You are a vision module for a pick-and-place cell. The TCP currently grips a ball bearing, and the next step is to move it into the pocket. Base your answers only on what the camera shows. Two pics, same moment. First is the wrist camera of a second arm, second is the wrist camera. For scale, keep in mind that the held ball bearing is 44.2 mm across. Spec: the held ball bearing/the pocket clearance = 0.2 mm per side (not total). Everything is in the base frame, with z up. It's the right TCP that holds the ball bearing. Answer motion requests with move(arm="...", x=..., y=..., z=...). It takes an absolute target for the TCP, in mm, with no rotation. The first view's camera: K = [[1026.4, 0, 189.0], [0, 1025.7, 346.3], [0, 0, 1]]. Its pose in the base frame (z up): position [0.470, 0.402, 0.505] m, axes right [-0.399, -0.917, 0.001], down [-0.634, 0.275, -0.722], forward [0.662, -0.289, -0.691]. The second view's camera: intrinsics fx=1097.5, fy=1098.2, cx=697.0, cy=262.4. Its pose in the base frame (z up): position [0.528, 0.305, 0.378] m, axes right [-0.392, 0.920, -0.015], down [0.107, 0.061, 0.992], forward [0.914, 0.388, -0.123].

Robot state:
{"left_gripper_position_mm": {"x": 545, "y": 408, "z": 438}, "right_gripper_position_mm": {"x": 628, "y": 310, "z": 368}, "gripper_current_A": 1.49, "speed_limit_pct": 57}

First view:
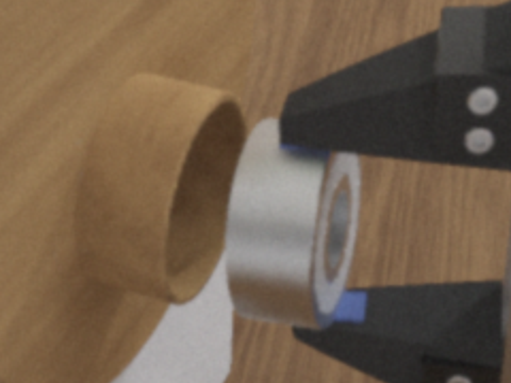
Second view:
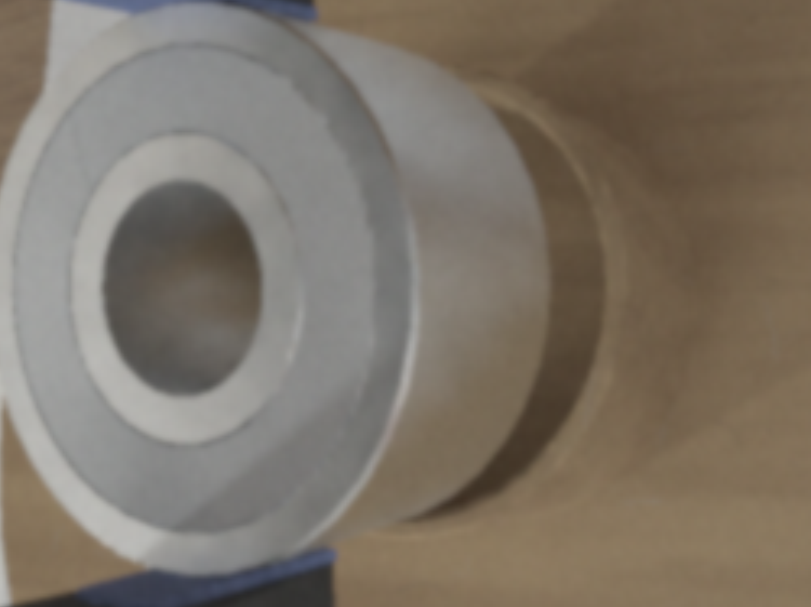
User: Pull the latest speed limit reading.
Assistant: 57%
